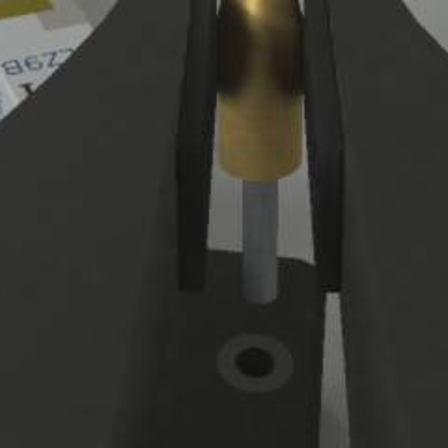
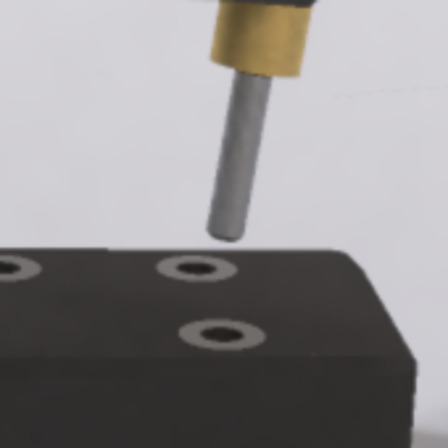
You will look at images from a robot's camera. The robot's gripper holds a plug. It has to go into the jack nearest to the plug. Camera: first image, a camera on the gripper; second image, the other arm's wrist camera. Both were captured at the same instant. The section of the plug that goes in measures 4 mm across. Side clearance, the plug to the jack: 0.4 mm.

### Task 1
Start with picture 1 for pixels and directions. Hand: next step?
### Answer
Tilt the plug's back end 4° to the right and 8° toward the viewer, pivoting on its tip. Then guide it straight in.

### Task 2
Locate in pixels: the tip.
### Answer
(260,297)

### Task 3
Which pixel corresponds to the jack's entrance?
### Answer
(255,362)

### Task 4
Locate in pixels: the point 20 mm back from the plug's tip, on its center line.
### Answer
(260,143)

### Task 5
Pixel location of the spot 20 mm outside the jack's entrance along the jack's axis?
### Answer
(266,232)

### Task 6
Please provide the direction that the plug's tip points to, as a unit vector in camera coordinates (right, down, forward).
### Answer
[0.00, 0.95, 0.32]

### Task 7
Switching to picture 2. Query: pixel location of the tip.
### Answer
(223,238)

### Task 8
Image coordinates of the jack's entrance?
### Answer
(222,334)

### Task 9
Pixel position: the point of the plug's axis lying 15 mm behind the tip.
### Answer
(249,96)

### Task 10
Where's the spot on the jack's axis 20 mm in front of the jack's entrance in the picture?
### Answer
(230,150)

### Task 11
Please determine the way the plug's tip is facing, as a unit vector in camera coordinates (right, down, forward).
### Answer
[-0.18, 0.94, 0.28]

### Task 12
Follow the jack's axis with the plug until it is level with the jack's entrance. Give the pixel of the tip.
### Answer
(219,334)

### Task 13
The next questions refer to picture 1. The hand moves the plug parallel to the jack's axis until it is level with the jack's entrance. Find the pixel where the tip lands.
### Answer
(254,364)
